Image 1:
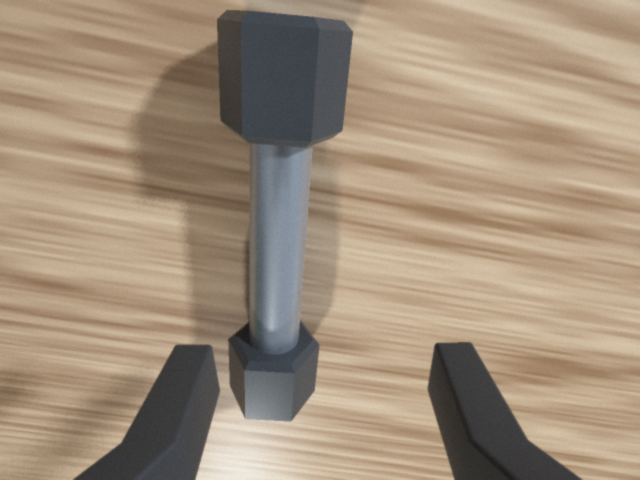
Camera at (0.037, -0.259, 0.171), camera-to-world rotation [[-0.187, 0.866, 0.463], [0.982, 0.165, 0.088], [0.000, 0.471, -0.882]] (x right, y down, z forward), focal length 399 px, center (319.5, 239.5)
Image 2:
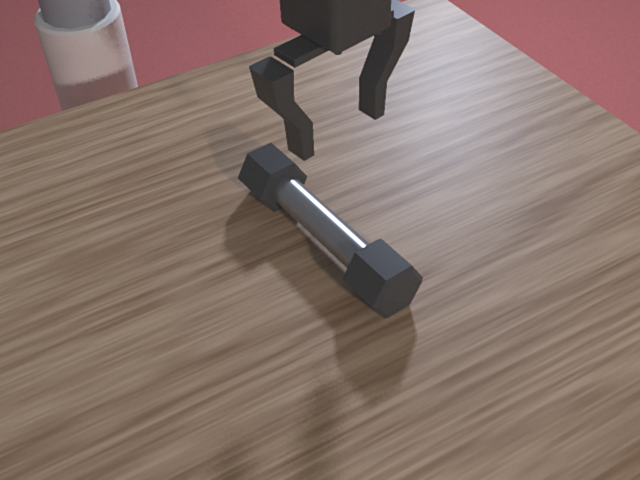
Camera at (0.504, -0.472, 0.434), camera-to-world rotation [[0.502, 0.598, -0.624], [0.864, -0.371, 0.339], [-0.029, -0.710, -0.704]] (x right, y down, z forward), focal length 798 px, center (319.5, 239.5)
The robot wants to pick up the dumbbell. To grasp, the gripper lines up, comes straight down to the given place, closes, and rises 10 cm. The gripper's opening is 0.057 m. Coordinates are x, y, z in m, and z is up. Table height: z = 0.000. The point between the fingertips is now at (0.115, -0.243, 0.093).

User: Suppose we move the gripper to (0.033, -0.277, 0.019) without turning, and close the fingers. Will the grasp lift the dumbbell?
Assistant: No.

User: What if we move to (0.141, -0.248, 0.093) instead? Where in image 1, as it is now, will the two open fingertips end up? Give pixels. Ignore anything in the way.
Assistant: (194, 430) and (387, 428)

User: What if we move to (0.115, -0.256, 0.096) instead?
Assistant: (165, 370) and (386, 368)

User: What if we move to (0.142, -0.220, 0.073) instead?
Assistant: (292, 388) and (456, 386)

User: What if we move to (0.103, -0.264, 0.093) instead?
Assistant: (137, 323) and (367, 321)

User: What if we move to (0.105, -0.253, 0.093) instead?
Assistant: (182, 336) and (408, 334)

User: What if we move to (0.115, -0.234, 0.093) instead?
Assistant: (251, 374) and (464, 372)

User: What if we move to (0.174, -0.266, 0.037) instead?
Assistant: (187, 360) and (312, 359)

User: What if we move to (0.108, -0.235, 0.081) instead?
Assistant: (258, 322) and (457, 320)
